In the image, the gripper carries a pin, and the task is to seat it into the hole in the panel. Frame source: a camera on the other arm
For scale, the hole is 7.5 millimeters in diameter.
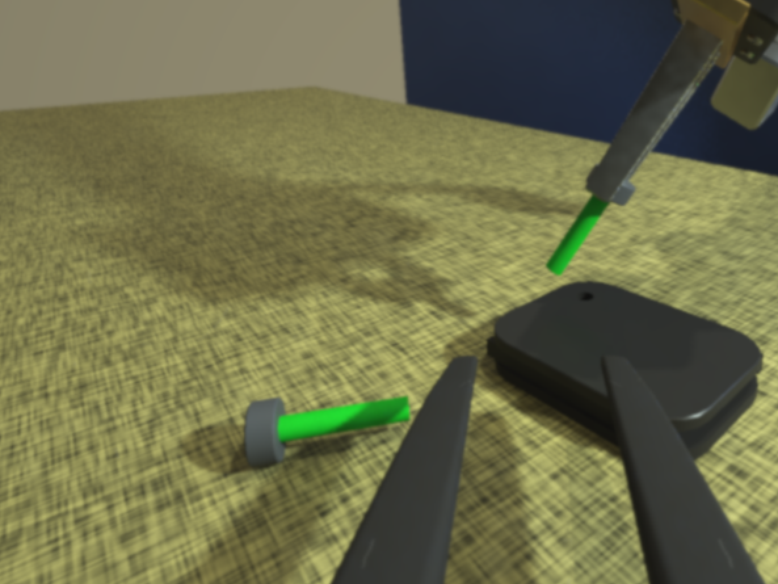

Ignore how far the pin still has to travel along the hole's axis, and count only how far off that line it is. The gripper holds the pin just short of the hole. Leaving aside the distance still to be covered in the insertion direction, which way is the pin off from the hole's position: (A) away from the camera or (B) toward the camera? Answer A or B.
B
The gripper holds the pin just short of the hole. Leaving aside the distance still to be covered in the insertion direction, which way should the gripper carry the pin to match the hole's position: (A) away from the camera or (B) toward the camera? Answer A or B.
A
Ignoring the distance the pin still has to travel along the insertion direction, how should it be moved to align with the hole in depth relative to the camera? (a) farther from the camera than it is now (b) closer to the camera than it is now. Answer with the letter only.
a
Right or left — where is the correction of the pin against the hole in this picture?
Right
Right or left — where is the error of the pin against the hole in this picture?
Left
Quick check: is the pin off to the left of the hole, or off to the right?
It's off to the left.
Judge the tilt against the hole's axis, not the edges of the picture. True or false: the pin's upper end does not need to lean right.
true
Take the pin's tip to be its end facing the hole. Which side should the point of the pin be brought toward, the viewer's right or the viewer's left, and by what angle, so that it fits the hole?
The viewer's right, 32°
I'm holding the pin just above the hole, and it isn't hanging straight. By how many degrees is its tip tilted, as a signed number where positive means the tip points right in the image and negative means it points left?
-32°
